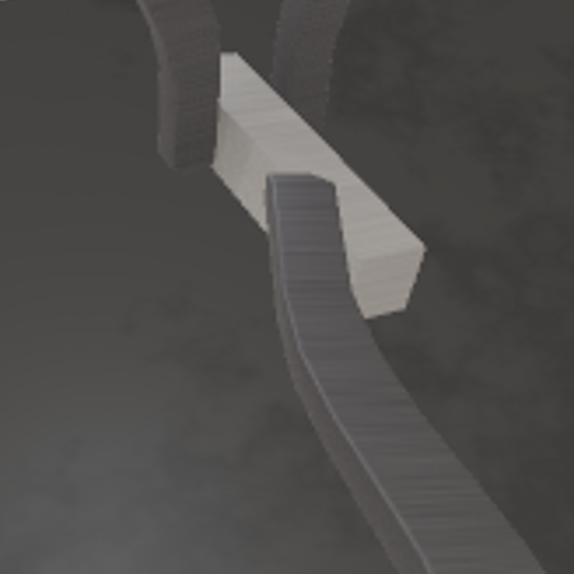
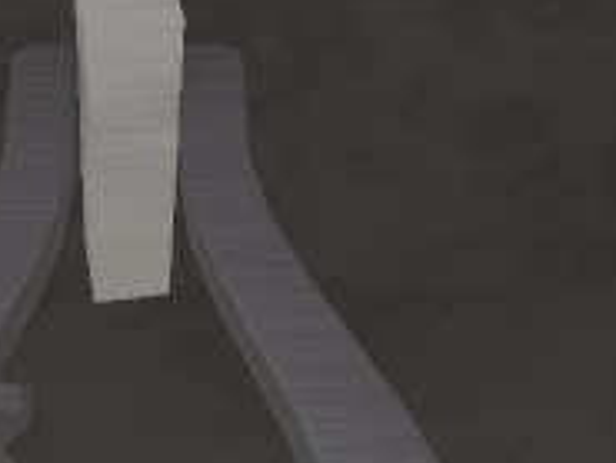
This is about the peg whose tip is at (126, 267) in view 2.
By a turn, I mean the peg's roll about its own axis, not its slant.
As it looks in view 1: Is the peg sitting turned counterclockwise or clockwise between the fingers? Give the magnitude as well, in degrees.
8° clockwise

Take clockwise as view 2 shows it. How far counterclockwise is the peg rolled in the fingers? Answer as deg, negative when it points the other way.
8

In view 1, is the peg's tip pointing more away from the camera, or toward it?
Toward
